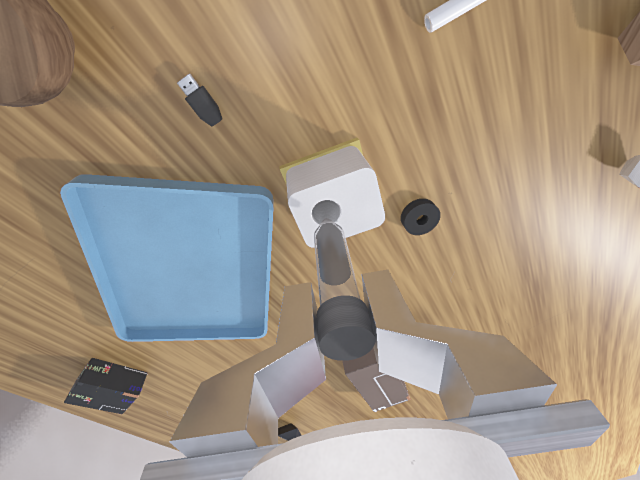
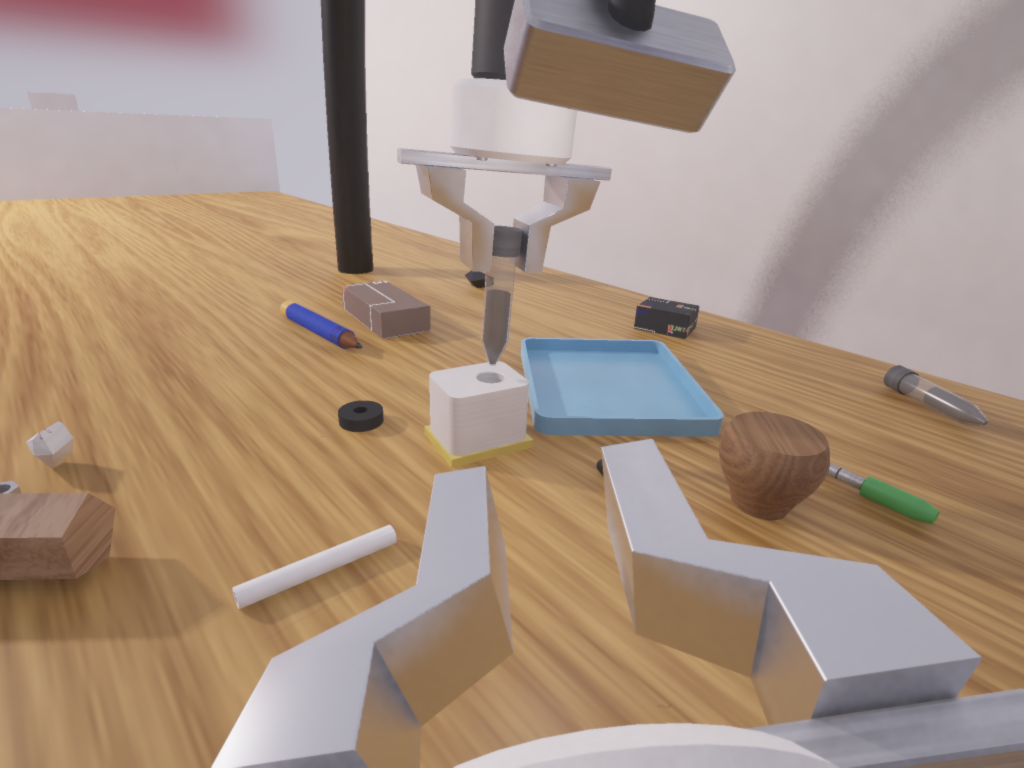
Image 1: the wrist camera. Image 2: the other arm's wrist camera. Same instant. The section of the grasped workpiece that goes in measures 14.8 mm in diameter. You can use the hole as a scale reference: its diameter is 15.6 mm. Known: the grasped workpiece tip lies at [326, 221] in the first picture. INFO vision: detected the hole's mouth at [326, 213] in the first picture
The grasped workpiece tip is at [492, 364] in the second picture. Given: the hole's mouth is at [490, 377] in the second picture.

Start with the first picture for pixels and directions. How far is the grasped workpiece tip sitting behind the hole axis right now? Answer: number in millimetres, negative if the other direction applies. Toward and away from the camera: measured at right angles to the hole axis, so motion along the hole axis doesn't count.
0
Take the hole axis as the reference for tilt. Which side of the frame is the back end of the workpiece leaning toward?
Left
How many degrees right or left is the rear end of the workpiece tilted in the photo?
3° left.
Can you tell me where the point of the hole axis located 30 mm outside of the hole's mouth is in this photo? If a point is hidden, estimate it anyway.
[335, 247]
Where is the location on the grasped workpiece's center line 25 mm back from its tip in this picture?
[331, 251]
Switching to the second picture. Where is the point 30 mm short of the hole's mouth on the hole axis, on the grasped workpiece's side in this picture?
[492, 324]
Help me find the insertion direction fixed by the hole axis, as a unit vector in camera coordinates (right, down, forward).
[-0.04, 0.91, 0.41]
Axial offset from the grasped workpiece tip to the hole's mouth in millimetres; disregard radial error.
7 mm
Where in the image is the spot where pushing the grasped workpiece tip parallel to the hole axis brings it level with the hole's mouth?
[492, 376]
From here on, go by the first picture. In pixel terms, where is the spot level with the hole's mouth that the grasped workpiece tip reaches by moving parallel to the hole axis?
[324, 214]
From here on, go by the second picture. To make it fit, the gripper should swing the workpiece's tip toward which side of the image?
Right
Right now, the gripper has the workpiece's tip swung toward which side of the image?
Left
